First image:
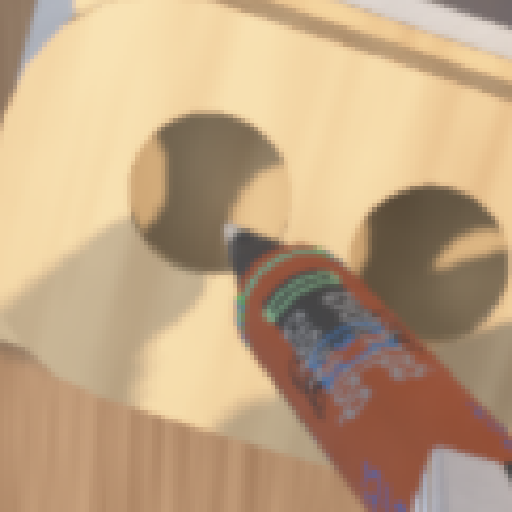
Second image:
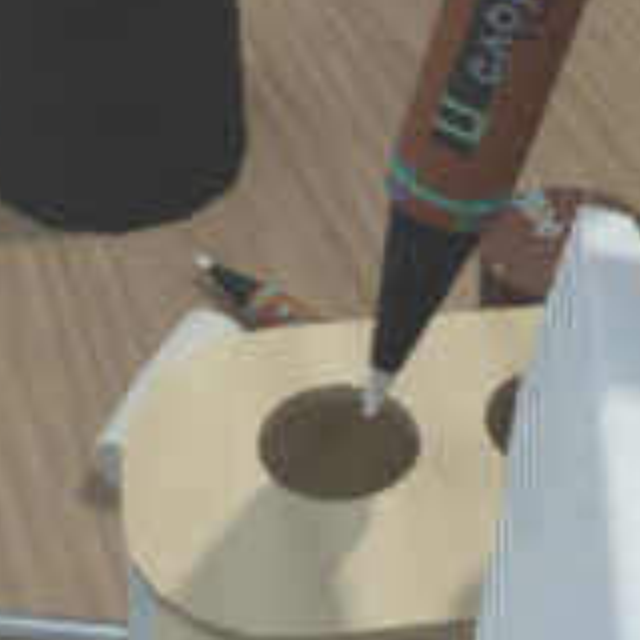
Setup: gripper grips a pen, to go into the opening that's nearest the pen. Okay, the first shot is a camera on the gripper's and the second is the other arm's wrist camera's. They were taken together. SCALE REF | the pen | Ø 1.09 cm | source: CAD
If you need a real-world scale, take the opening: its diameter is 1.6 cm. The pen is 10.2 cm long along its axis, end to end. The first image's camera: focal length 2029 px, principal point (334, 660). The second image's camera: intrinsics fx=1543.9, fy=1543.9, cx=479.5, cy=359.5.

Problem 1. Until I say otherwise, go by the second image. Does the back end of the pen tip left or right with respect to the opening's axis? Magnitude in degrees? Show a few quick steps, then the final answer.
Leading end at (368, 412)
30 mm back along its center line: (461, 148)
If it were straight, that would be at (365, 152)
The difference has a component of 97.5 px right
At about 12.05 px/mm, that's 97.5 / 12.05 = 8.1 mm
Its back end leans asin(8.1 / 30) = 16° that way, so its leading end points left
=> Right, 16°
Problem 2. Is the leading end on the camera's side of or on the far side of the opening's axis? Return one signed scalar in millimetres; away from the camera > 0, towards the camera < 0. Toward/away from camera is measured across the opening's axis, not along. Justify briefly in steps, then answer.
The second image: leading end at (368, 412), opening at (339, 440)
The first image: leading end at (230, 228), opening at (210, 195)
Let g be the gap along the axis, d the offset away from the second image's camera, and s the offset to the right in the second image
s ≈ 2.8 mm
In the second image it looks 2.6 mm out along the axis: 0.7 g + 0.72 d - 0.01 s = 2.6
In the first image it looks 2.4 mm out along the axis: 0.22 g - 0.97 d + 0.09 s = 2.4
Solving: g = 4.9 mm, d = -1.1 mm
=> -1.1
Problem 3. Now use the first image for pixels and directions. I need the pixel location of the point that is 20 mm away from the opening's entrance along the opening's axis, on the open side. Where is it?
(195, 244)
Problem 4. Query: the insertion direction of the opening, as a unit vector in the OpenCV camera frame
[0.01, -0.43, 0.91]
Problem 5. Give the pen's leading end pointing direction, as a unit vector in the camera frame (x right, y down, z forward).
[-0.27, -0.45, 0.85]
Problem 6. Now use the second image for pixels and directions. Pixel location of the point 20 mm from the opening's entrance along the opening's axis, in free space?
(334, 283)
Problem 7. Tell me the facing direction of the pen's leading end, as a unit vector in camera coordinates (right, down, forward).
[-0.30, 0.76, 0.58]
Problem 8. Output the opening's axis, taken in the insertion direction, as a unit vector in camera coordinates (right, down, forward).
[-0.04, 0.73, 0.68]
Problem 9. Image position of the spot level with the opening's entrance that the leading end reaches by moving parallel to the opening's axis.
(368, 448)
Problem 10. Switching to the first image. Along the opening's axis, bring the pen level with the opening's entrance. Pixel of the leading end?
(232, 217)
